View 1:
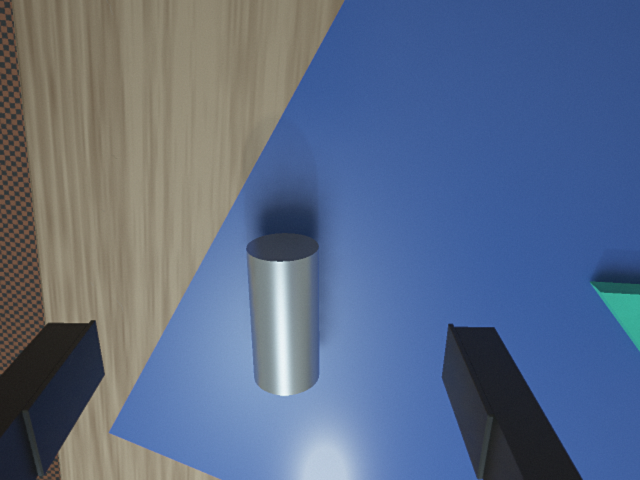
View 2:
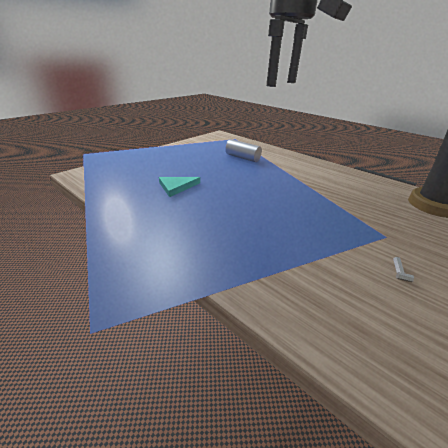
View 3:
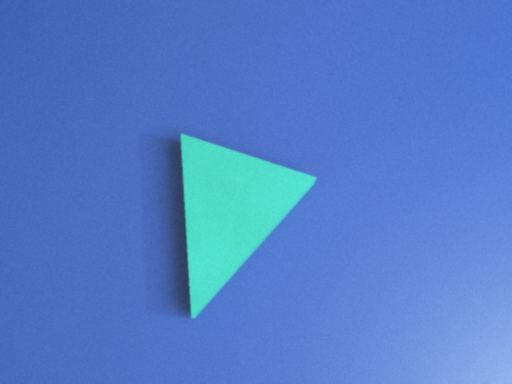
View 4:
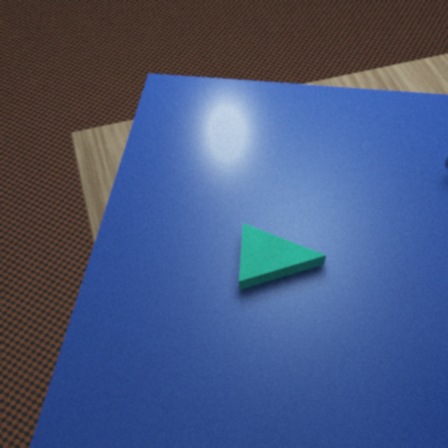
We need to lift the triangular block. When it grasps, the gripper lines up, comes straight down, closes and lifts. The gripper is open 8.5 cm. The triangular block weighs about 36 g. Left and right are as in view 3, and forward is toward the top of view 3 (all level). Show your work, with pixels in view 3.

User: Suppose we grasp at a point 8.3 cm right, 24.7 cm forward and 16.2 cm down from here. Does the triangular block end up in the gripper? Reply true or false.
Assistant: Open fingertips: [256, 103] and [280, 282]
Their height above the table: 2.1 cm
Way in: clear.
Between the pads: nothing. They close 0.6 cm short of it.
Answer: false
